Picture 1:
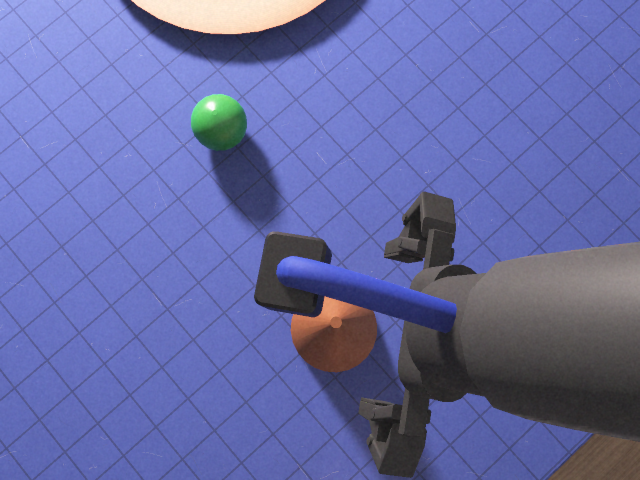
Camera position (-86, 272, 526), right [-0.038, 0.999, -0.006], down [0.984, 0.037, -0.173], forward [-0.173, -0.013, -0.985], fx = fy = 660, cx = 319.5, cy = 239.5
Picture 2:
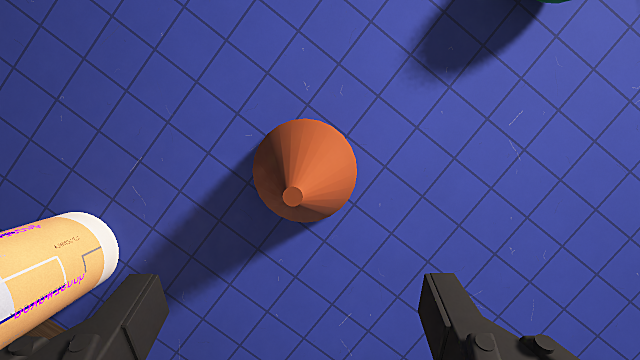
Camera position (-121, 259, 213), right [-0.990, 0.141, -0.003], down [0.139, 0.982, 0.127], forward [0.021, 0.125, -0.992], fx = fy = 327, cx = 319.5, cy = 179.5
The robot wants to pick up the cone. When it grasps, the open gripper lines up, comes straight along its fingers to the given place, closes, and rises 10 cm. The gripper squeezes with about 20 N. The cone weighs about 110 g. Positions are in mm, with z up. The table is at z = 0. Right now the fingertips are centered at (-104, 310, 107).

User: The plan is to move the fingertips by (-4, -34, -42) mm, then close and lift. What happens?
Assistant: It's held firmly, and lifts cleanly.

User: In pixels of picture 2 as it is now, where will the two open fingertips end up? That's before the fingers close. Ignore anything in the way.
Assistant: (201, 179) and (393, 178)

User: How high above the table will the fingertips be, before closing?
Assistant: 64 mm

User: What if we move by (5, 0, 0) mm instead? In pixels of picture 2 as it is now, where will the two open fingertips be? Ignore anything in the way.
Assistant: (149, 295) and (405, 294)

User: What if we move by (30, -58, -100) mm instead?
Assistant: (174, 138) and (314, 137)
